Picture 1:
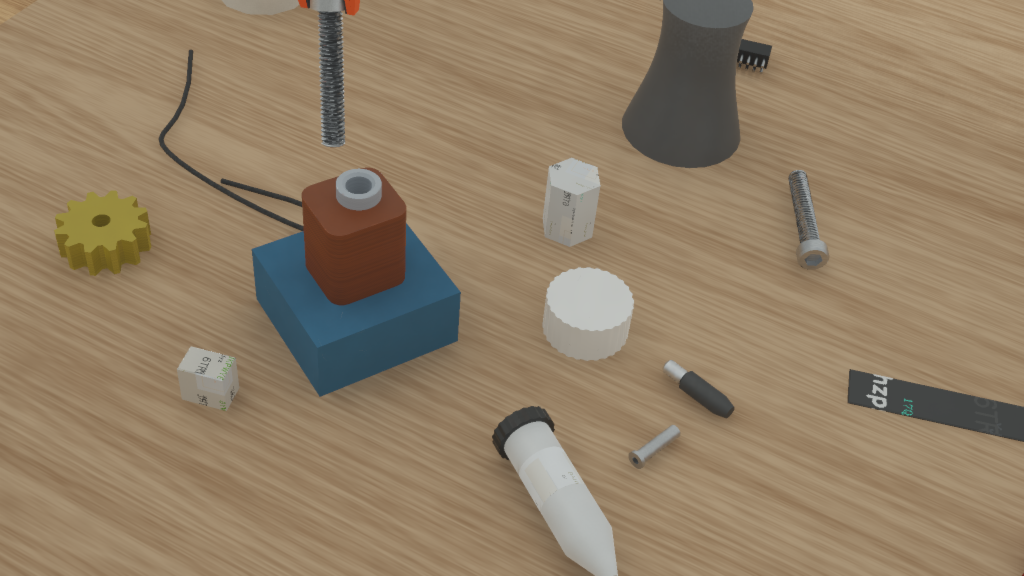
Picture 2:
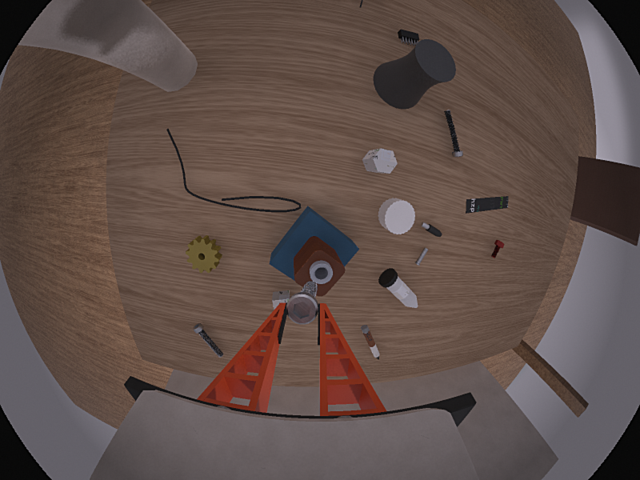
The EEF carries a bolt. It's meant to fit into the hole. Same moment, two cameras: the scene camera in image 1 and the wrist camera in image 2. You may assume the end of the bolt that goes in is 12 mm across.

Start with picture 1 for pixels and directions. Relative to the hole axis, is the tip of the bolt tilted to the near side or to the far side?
near side
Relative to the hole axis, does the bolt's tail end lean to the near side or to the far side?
far side
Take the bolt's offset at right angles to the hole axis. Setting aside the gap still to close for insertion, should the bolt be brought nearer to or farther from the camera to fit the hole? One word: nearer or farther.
nearer
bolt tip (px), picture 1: [333, 143]
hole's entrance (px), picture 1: [358, 183]
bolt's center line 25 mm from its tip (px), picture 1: [332, 94]
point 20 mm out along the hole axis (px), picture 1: [358, 152]
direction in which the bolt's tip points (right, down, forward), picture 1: [-0.03, 0.91, 0.41]
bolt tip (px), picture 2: [311, 287]
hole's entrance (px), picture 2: [321, 274]
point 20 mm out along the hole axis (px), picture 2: [324, 283]
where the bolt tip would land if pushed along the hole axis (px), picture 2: [309, 276]
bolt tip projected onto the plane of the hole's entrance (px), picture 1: [334, 178]
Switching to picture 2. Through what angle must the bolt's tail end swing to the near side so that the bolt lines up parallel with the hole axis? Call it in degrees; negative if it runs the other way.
-21.1
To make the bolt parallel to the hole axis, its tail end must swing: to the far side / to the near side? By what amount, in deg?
21.1° to the far side
